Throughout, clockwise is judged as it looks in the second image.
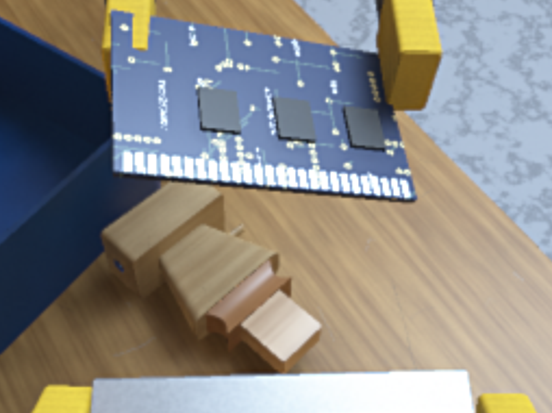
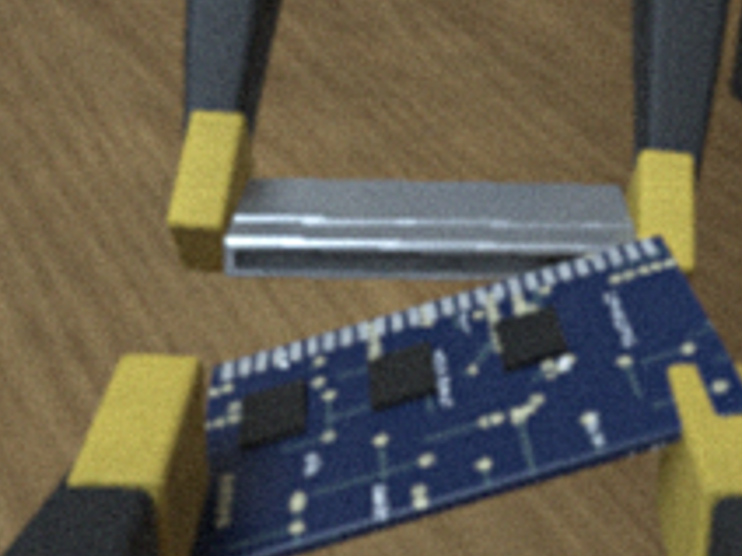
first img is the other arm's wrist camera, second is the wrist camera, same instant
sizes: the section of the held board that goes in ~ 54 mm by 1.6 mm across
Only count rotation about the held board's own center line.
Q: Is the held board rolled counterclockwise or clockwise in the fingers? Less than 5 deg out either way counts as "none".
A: Counterclockwise
